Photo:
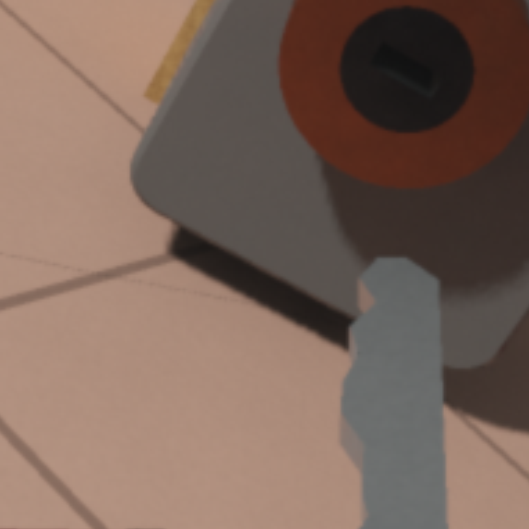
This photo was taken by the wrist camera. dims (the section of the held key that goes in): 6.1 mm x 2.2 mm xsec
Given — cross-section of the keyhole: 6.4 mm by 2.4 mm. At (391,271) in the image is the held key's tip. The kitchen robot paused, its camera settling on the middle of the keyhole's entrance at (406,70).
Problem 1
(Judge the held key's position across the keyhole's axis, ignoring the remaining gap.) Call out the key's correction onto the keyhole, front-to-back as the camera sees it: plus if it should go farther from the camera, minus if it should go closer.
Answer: -1.3 mm

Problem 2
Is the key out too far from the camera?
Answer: Yes

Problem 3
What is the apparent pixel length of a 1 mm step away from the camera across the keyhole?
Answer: 10.5

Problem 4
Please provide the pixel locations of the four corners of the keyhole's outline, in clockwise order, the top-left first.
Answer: (382,41), (444,77), (430,98), (369,64)

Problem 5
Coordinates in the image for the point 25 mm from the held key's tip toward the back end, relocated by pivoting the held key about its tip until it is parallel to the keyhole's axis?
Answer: (371,492)

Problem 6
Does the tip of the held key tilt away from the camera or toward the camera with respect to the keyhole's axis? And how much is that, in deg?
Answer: Toward, 1°

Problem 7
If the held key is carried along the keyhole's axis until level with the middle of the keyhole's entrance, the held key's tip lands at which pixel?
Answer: (409,84)

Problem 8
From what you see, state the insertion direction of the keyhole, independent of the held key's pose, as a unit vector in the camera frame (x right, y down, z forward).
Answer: [0.06, -0.36, 0.93]

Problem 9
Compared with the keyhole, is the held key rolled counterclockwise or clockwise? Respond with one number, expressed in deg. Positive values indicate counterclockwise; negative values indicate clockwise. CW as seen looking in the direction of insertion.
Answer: +29

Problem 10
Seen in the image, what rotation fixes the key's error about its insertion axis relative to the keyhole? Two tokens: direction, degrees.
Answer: clockwise 29

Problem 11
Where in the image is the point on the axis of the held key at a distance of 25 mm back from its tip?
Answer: (387,500)

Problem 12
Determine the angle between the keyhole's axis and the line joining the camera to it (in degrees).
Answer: 20°

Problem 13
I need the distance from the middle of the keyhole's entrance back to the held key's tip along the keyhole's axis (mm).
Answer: 36.4 mm
